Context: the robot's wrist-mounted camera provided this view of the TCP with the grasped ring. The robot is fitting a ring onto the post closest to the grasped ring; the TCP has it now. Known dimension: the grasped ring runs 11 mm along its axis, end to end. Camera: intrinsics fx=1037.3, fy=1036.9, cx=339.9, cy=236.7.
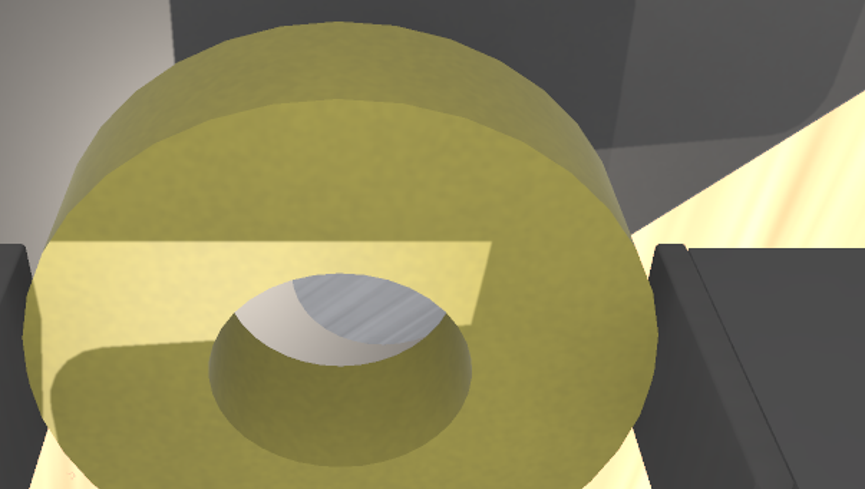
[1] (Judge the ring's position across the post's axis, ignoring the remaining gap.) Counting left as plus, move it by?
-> -3.5 mm
